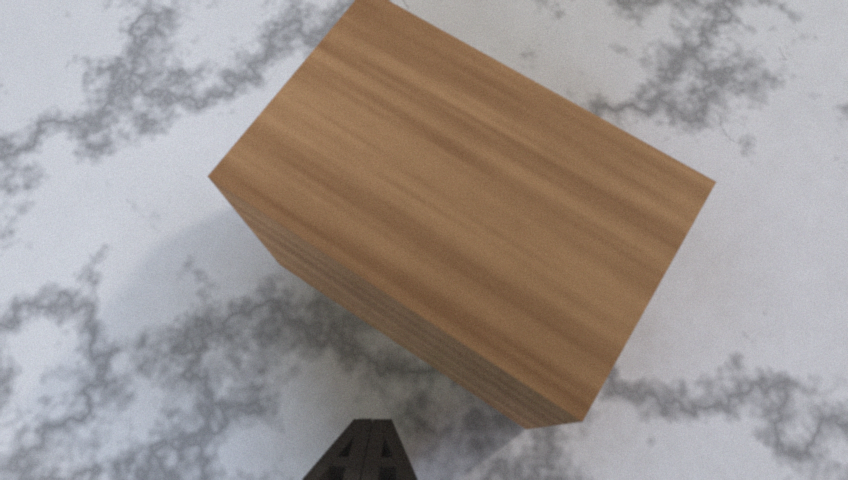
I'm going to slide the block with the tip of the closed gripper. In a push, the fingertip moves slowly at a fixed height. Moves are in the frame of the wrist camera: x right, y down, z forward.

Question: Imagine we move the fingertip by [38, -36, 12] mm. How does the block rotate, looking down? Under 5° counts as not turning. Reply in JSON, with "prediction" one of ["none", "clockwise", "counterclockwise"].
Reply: {"prediction": "counterclockwise"}
